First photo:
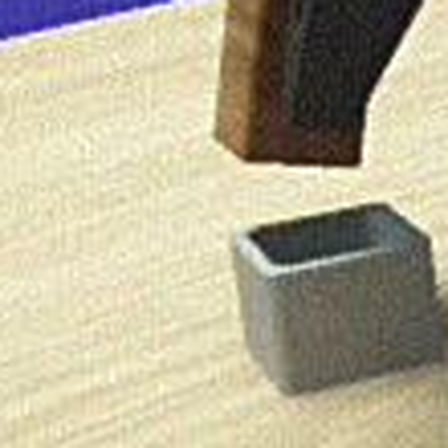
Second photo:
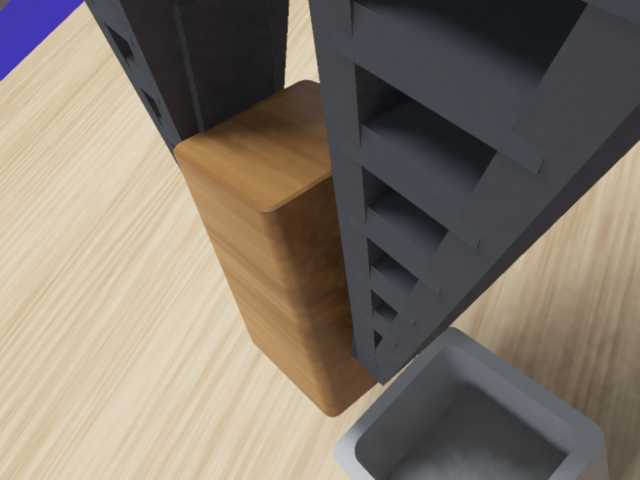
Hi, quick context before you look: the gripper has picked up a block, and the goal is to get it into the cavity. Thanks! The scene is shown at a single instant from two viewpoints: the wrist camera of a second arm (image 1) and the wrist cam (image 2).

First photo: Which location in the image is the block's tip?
(285, 153)
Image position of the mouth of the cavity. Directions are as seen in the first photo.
(327, 236)
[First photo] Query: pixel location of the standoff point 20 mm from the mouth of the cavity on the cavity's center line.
(309, 103)
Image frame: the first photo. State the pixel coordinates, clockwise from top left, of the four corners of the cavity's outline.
(241, 232), (373, 205), (416, 239), (277, 269)
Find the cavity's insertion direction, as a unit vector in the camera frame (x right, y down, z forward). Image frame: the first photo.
[0.07, 0.95, 0.30]
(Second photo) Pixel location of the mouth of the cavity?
(457, 443)
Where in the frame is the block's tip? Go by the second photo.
(341, 335)
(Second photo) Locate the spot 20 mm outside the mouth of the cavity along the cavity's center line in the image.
(412, 370)
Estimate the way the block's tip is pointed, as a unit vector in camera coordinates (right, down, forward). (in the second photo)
[0.19, 0.76, 0.61]
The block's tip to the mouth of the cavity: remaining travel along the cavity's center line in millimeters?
8.7 mm
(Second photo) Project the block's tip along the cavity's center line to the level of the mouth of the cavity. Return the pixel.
(363, 364)
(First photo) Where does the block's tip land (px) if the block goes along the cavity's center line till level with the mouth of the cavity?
(293, 207)
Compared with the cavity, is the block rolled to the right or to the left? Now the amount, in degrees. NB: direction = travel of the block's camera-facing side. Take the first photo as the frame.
Right, 1°
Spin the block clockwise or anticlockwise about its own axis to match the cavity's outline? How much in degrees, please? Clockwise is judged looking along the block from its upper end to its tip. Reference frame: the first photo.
Clockwise, 1°
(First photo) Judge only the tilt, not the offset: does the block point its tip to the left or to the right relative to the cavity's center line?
Left
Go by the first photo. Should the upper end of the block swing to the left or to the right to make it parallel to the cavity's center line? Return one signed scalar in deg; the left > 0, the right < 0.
14
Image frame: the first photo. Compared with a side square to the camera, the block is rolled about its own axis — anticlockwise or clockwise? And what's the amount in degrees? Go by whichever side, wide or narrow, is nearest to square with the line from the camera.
Anticlockwise, 18°
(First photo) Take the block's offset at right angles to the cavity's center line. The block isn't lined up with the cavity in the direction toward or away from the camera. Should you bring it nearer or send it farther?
Nearer
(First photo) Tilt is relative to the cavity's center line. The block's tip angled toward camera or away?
toward
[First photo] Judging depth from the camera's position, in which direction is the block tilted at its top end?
Away from the camera's position
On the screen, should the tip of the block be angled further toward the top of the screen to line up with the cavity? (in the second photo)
Yes
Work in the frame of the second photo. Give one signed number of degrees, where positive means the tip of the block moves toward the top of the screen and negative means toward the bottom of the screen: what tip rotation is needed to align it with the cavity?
9
